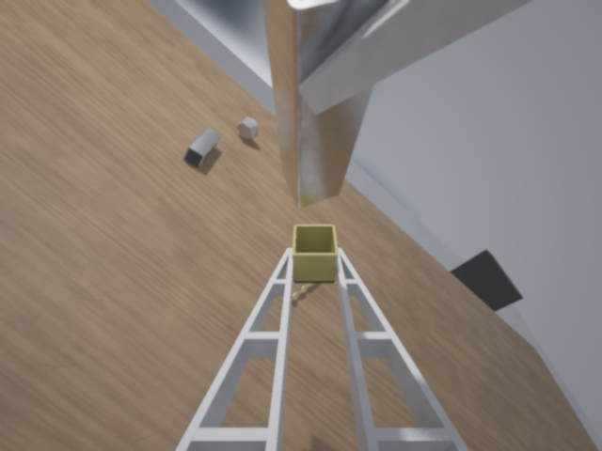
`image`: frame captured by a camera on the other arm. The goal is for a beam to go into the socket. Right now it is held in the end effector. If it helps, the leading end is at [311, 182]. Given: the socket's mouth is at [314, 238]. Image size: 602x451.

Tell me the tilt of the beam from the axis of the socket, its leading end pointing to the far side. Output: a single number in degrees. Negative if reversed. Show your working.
If it were straight, the beam would be seen about 58° from end-on
It's seen about 31° from end-on
Its tail end leans 58 - 31 = 27° to the near side, so its leading end points to the far side
Final answer: +27
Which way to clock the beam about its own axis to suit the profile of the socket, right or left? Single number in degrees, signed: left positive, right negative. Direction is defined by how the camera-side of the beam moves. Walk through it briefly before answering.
Across its leading end, its midline runs from [289, 189] to [331, 175]
Matched to the socket, that would run from [288, 181] to [333, 182]
So it's rolled about 22° right
Final answer: +22
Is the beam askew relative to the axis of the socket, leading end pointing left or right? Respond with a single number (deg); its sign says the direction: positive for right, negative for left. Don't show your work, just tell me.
-2
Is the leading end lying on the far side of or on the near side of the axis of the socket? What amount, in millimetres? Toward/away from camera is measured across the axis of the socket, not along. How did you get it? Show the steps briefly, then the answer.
Leading end at [311, 182], socket at [314, 238]
Gap along the axis ≈ 34.5 mm
Pushed straight in, it lands at [310, 238]
Its miss has a component of 0.0 px to the far side
Scale that way ≈ 1.33 px/mm
Offset = 0.0 / 1.33 = 0.0 mm
Final answer: 0.0 mm
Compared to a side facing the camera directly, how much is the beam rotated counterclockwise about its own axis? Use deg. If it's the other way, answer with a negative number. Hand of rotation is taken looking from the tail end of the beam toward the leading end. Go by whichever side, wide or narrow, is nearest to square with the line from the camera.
+26
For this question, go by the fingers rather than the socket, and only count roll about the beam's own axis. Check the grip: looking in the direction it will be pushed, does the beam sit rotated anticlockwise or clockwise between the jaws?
It sits rotated anticlockwise between the jaws.
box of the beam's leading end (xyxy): [281, 157, 341, 209]
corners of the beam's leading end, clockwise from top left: [281, 171], [322, 157], [341, 194], [297, 209]
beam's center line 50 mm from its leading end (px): [319, 78]
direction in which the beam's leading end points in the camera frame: [-0.03, 0.37, 0.93]
